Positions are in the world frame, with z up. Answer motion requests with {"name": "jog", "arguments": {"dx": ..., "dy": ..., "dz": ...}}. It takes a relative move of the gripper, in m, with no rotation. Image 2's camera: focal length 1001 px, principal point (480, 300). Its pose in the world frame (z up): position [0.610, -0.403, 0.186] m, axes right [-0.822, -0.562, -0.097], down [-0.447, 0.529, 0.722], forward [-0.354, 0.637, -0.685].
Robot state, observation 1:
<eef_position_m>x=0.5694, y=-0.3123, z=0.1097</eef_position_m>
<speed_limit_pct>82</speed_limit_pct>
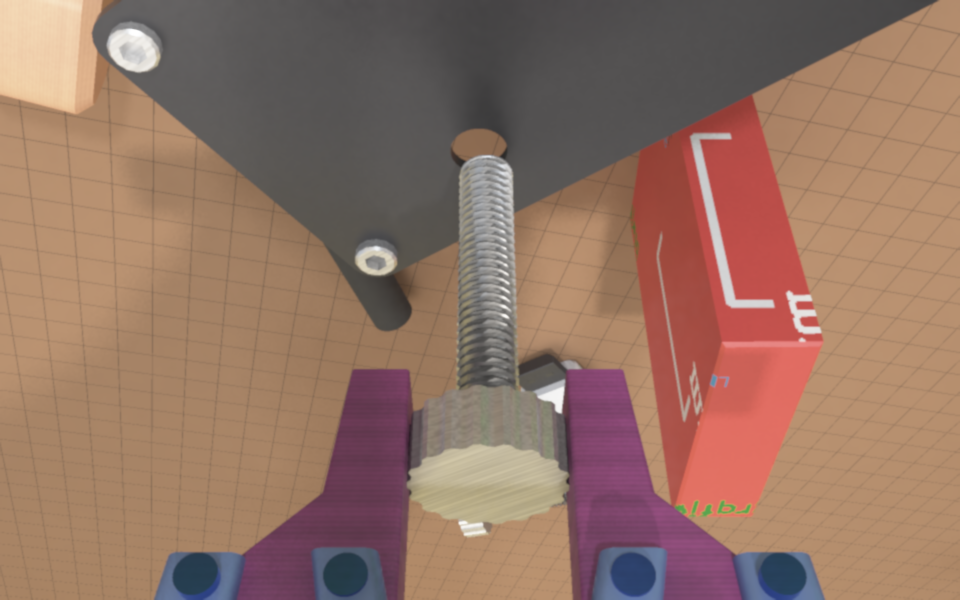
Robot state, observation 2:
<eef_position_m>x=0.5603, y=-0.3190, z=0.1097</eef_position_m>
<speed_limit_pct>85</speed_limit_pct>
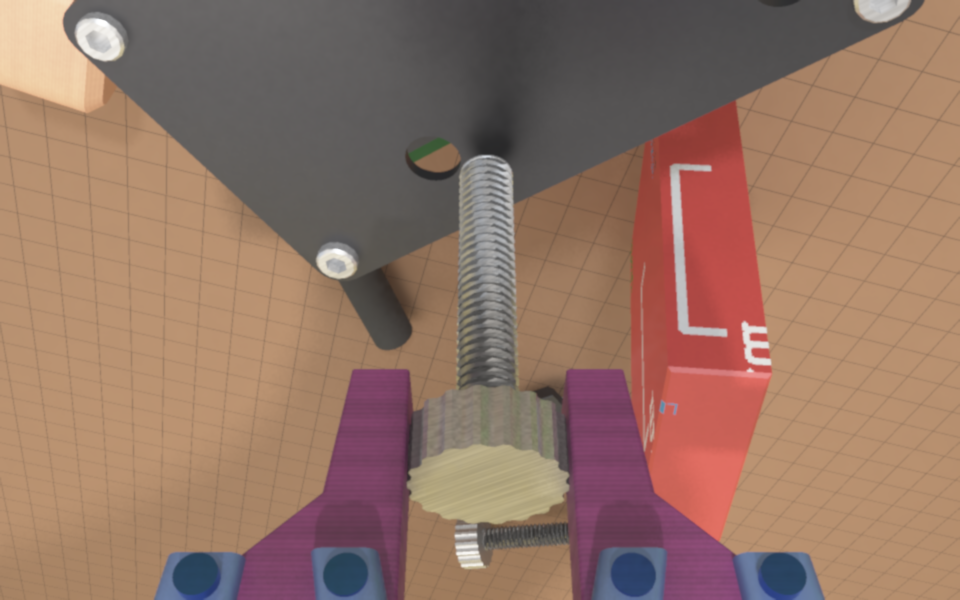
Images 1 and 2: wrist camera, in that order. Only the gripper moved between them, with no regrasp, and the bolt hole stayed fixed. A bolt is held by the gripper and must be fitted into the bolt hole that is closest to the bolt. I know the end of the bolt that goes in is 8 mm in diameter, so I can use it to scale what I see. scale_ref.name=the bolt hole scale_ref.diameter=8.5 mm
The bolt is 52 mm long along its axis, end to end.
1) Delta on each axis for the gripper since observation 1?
x=-0.0091, y=-0.0067, z=0.0000
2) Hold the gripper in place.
{"name": "jog", "arguments": {"dx": 0.0000, "dy": 0.0000, "dz": 0.0000}}
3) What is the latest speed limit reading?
85%
